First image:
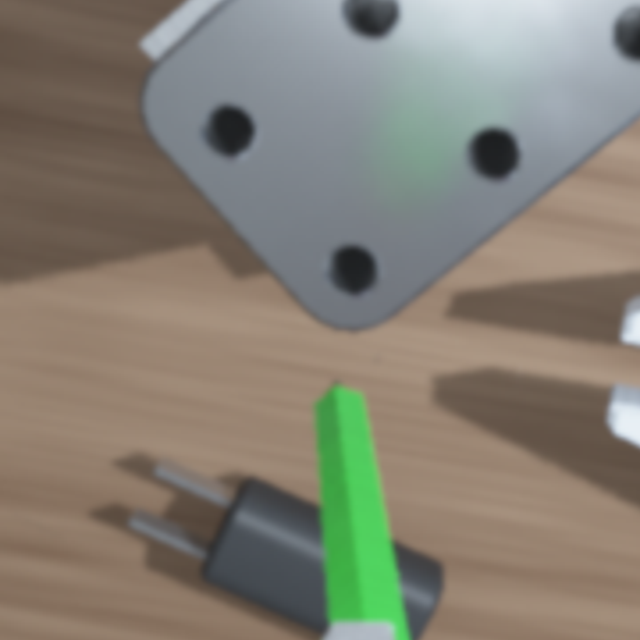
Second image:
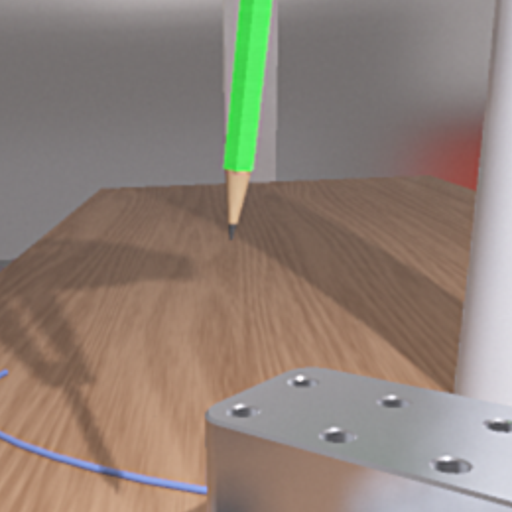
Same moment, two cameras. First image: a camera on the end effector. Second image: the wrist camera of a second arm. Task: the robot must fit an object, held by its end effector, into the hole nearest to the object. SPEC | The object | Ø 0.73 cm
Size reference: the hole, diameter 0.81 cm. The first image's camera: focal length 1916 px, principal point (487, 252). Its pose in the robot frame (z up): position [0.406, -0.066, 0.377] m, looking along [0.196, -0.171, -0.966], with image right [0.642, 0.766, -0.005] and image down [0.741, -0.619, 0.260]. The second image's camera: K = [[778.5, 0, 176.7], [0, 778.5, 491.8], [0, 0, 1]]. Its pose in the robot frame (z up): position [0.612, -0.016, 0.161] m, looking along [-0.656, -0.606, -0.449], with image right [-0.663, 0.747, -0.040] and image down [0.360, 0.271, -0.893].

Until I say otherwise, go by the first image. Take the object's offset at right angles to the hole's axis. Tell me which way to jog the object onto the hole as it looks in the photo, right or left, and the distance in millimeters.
Left, 1.9 millimeters

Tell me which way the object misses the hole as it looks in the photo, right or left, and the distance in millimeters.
Right, 1.9 millimeters

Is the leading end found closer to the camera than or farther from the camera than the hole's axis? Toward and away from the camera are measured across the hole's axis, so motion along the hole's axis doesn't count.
Farther

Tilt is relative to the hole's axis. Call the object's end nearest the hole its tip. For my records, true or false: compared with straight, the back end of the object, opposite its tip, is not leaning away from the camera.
True

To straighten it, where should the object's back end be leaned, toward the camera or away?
It should be leaned away from the camera.

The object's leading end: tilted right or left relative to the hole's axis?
Left
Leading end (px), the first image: (336, 382)
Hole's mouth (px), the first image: (352, 271)
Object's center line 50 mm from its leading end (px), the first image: (350, 488)
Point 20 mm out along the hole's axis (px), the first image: (342, 307)
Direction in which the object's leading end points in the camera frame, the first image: [-0.11, -0.17, 0.98]
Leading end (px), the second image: (230, 240)
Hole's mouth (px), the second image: (243, 411)
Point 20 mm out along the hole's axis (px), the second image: (243, 338)
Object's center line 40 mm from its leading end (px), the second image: (250, 51)
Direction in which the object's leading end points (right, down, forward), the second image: [-0.07, 0.84, 0.53]
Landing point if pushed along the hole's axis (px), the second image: (232, 413)
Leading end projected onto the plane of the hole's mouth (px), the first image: (359, 290)

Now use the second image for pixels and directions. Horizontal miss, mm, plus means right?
-2.9 mm

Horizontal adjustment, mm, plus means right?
2.9 mm
